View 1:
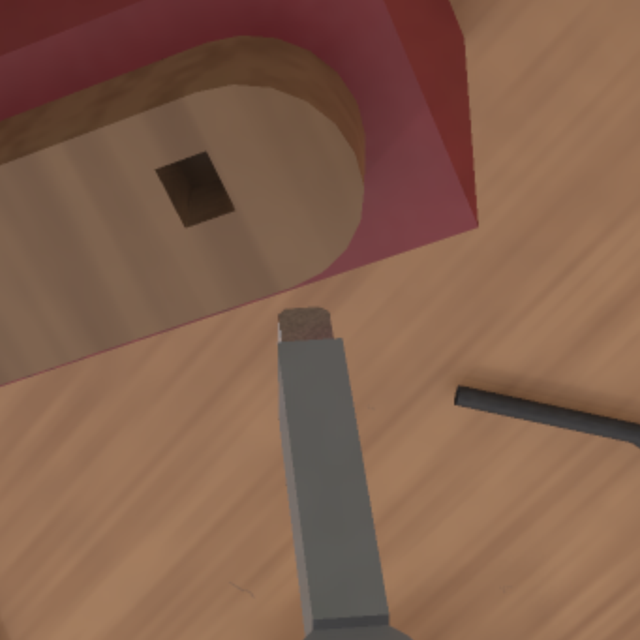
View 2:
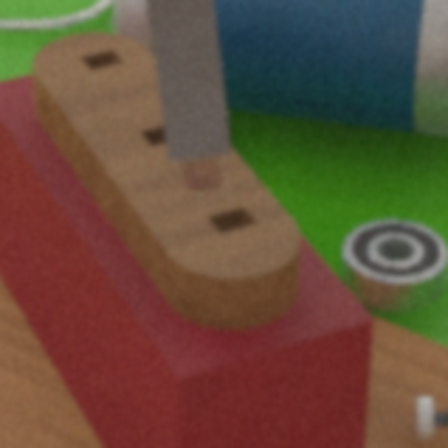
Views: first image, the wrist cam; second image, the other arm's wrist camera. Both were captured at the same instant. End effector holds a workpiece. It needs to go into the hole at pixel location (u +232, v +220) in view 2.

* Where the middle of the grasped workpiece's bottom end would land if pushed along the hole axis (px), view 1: (308, 238)
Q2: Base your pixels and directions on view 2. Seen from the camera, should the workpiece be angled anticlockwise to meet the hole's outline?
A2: Yes
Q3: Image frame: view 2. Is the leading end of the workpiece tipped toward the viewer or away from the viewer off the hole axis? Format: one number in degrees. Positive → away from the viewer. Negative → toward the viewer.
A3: 8
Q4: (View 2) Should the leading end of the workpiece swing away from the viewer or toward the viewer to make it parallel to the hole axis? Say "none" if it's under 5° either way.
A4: Toward
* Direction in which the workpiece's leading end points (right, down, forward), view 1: [-0.06, -0.65, 0.76]
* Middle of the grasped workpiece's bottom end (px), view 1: (302, 325)
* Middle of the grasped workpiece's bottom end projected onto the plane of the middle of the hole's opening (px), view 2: (203, 259)
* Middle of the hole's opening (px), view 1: (195, 190)
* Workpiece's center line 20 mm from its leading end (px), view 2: (189, 74)
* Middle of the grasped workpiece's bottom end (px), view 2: (203, 183)
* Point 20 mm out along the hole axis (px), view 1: (173, 318)
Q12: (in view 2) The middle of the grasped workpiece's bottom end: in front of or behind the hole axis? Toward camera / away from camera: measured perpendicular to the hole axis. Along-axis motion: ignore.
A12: In front
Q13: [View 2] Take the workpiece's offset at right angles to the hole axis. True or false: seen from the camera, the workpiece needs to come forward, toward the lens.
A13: False
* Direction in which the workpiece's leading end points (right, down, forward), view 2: [0.09, 0.74, 0.67]
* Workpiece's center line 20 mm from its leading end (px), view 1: (327, 499)
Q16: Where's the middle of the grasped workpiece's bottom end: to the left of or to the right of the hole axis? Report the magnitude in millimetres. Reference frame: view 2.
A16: 4.2 mm left
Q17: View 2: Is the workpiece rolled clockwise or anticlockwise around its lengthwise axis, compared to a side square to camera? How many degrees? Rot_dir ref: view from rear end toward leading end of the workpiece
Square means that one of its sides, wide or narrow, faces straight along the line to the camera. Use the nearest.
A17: Unclear from this view: probably between 24° clockwise and 7° anticlockwise. I'd look again from closer, or from another side.
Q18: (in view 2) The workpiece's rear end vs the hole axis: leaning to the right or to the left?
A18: Left
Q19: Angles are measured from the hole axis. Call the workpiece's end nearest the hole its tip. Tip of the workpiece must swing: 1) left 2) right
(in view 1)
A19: 2
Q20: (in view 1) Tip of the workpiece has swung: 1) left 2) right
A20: 1
